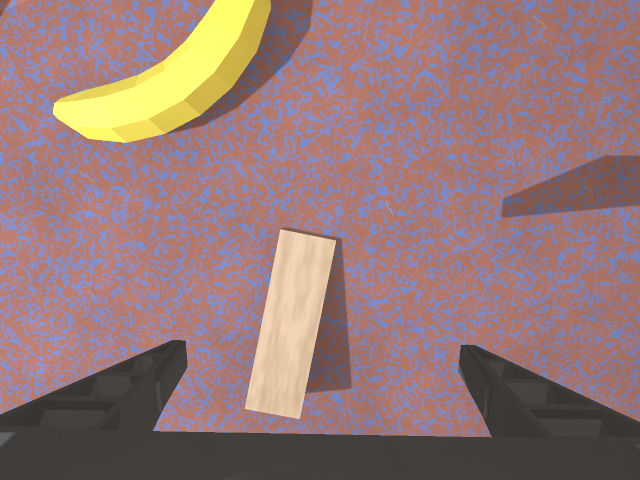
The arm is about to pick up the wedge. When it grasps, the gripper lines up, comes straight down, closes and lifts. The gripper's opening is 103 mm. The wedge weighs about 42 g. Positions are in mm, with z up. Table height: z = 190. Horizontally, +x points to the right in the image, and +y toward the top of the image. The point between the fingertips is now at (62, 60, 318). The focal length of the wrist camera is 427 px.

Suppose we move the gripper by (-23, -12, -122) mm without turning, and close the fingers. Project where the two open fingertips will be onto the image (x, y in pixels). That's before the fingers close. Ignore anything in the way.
(210, 275) and (366, 277)

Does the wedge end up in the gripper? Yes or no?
Yes

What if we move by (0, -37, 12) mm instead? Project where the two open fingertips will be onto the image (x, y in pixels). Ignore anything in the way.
(184, 459) and (460, 464)

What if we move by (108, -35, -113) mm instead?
(410, 315) and (568, 317)

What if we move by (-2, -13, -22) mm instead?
(201, 355) and (437, 359)

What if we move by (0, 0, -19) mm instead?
(201, 330) and (445, 334)

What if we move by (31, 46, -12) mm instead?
(269, 229) and (542, 233)

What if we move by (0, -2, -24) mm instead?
(204, 330) and (442, 334)

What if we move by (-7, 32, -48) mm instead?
(198, 239) and (417, 242)

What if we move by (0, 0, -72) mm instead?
(228, 286) and (418, 288)
